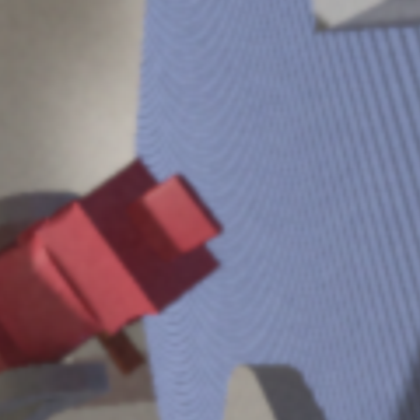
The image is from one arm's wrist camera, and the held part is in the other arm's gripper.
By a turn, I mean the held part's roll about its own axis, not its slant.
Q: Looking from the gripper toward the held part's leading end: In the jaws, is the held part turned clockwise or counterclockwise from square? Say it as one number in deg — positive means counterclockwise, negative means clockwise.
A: -31
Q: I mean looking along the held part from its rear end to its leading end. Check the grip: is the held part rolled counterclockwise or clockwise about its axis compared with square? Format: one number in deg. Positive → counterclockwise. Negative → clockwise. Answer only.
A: -31
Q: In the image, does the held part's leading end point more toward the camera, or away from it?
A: Toward
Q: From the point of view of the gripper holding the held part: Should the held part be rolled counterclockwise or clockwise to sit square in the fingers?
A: Counterclockwise
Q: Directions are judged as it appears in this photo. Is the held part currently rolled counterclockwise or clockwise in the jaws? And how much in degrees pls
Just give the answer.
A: 31° counterclockwise
